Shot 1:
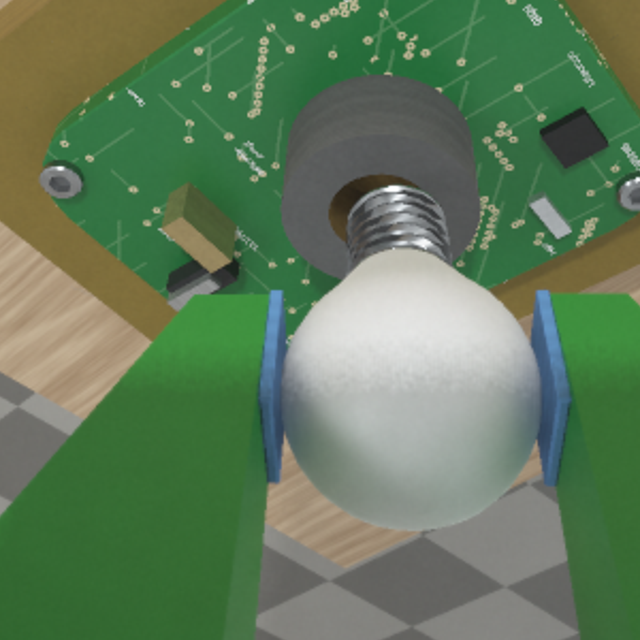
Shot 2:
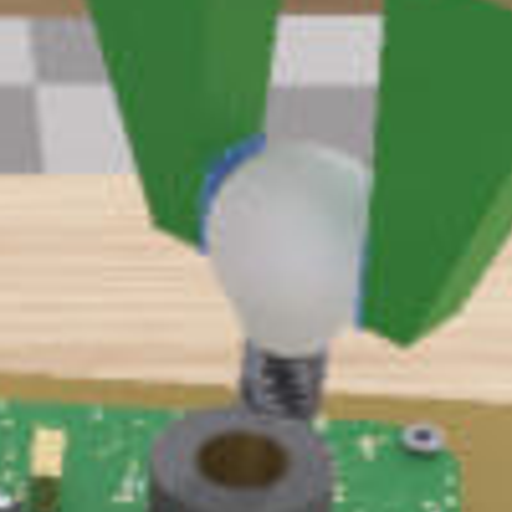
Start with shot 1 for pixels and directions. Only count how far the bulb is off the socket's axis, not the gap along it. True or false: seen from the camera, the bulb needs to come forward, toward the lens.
False

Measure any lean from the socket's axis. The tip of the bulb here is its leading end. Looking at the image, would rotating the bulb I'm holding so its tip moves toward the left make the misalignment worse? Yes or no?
Yes

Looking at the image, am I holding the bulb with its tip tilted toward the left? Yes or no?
Yes

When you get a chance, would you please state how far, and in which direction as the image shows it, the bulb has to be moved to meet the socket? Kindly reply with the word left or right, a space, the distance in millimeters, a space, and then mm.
left 1.9 mm

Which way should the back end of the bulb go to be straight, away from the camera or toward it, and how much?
Away from the camera, 3 degrees.

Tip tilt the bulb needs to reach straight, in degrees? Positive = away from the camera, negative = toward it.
-3°
